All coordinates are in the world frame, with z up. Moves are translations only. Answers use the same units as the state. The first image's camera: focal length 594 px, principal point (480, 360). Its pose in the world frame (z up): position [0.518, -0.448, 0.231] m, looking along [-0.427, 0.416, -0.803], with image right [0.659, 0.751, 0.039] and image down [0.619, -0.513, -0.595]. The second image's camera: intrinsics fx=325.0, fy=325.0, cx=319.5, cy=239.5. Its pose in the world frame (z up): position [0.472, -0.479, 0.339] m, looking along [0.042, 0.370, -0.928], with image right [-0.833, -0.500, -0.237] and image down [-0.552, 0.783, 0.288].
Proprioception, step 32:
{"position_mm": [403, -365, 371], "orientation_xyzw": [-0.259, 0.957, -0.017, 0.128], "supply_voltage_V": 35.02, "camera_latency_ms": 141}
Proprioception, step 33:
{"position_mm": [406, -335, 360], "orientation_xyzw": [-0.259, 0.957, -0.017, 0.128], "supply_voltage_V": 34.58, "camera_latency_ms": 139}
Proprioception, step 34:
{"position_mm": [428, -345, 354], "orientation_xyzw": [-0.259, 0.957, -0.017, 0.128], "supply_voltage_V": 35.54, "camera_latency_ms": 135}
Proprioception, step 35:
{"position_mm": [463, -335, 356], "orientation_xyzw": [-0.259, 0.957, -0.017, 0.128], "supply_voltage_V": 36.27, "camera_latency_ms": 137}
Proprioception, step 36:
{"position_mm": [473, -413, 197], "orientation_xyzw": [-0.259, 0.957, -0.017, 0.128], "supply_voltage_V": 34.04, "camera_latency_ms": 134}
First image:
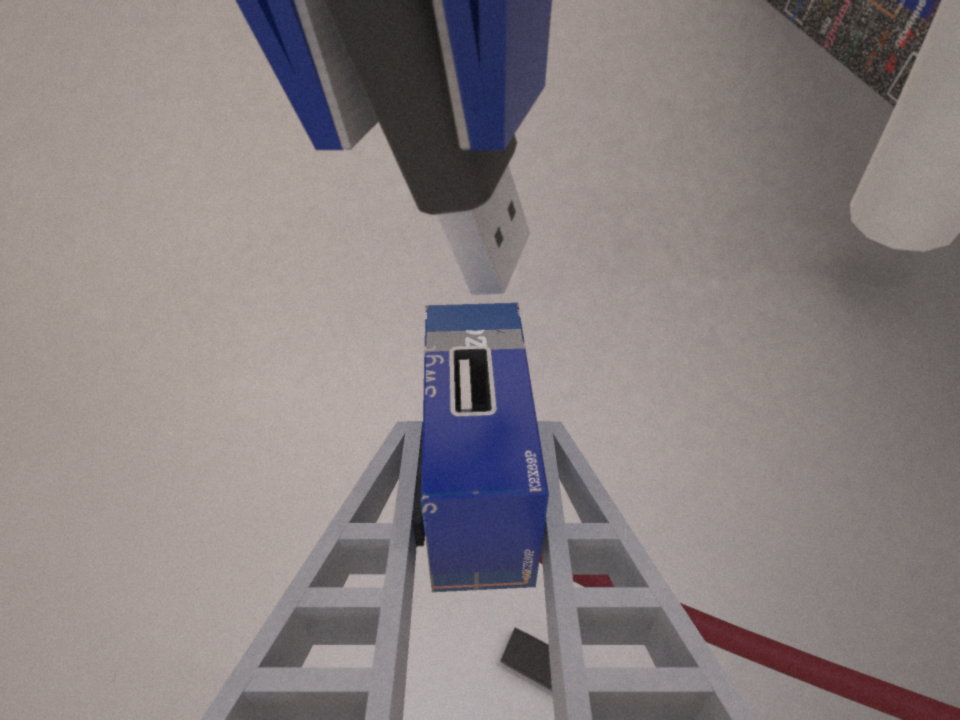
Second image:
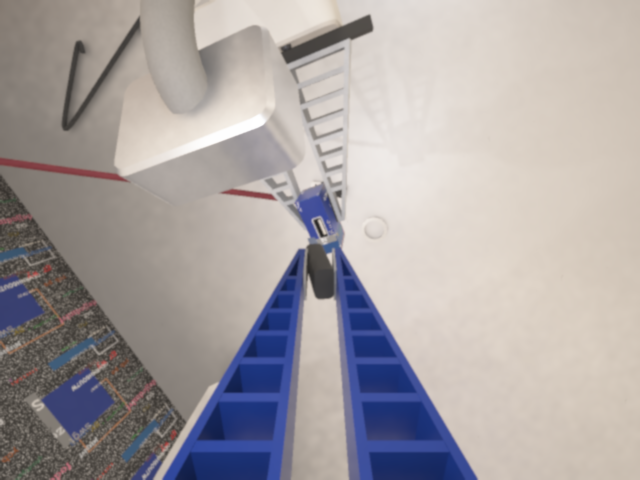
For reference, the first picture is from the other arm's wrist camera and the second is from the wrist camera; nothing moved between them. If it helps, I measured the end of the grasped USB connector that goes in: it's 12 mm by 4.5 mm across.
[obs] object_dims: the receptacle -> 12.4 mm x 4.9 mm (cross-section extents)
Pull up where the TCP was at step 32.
[403, -365, 371]

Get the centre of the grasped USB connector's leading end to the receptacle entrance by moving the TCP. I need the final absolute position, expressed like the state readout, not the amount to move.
[476, -420, 181]
